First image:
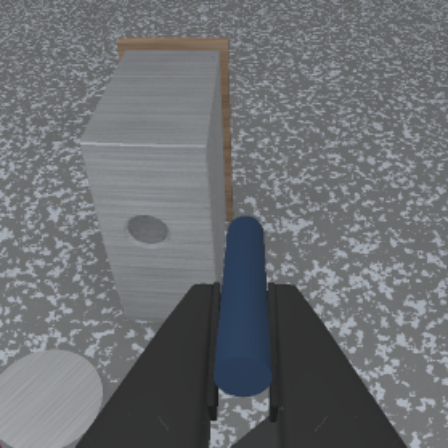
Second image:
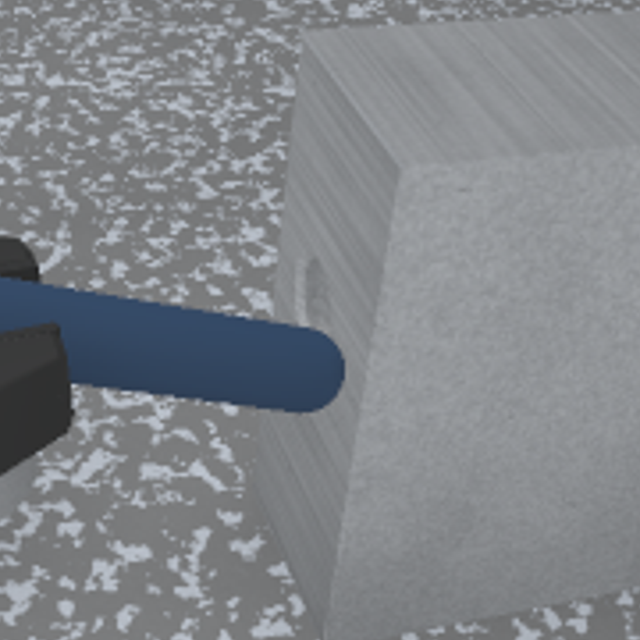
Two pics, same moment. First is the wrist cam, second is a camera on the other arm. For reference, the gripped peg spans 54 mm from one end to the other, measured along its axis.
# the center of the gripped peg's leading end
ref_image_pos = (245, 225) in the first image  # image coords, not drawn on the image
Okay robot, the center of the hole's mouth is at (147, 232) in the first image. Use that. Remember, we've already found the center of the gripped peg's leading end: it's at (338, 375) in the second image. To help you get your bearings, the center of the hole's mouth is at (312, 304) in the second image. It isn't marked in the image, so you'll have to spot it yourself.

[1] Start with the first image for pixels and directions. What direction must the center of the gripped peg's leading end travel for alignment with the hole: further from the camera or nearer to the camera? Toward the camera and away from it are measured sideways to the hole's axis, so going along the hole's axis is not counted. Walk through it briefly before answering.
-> The first image: tip at (245, 225), hole at (147, 232)
The second image: tip at (338, 375), hole at (312, 304)
Let g be the gap along the axis, d the offset away from the first image's camera, and s the offset to the right in the first image
s ≈ 24.8 mm
In the first image it looks -6.8 mm out along the axis: 0.73 g + 0.68 d - 0.08 s = -6.8
In the second image it looks 7.5 mm across the axis (down is positive): 0.68 d + 0.73 s = 7.5
Solving: g = 7.9 mm, d = -15.6 mm
Answer: further
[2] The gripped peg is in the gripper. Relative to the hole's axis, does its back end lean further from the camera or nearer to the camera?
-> nearer
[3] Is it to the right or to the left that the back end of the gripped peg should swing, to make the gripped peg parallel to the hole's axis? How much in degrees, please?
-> 3° right
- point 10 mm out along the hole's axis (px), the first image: (141, 259)
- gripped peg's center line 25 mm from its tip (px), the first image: (244, 279)
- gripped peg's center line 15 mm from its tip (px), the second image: (206, 356)
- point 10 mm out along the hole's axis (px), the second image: (234, 313)
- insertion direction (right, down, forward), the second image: [0.95, -0.13, 0.30]
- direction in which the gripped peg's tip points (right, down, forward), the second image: [0.87, 0.13, 0.48]
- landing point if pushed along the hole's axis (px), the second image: (410, 365)
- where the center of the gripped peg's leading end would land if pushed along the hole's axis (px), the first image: (246, 204)
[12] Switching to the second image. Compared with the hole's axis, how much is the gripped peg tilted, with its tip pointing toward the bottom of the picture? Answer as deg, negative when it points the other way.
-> 14
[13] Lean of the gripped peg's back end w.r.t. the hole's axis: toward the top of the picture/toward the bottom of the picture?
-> up
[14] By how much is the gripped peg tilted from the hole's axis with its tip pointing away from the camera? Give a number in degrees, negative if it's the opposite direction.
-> 12
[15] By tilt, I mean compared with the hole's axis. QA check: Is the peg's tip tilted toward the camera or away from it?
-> The tip is tilted 12° away from the camera.
